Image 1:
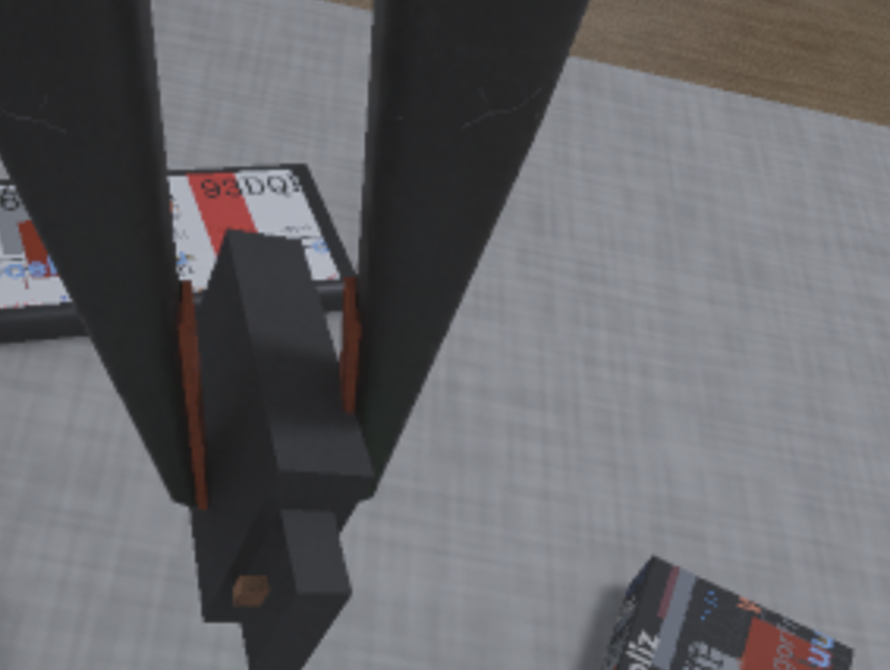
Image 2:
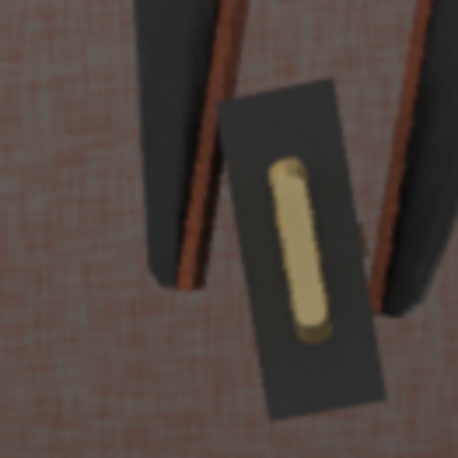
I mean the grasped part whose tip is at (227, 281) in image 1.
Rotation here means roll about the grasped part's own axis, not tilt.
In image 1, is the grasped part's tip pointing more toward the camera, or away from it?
away
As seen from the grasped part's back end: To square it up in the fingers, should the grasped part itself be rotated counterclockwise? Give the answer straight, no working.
yes
